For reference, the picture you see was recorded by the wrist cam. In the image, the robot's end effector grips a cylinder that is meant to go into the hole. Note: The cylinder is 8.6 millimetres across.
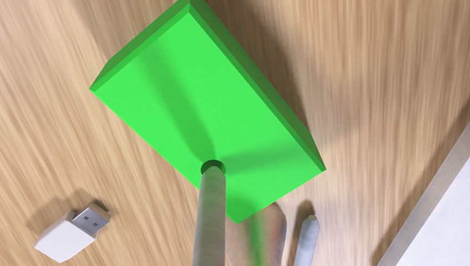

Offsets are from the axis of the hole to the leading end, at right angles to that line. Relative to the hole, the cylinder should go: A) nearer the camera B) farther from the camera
B

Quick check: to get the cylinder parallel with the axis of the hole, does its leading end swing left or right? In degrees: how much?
left, 2.2°

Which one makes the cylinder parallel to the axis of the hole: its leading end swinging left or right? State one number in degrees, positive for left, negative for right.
2.2
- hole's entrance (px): (213, 170)
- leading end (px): (214, 170)
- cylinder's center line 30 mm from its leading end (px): (210, 233)
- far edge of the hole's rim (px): (213, 180)
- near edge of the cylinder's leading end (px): (213, 166)
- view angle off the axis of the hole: 36.1°
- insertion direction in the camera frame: [-0.05, -0.51, 0.86]
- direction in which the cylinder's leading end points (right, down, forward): [-0.01, -0.50, 0.86]
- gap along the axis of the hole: 1.4 mm
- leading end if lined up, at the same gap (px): (213, 172)
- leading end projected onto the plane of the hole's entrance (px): (213, 168)
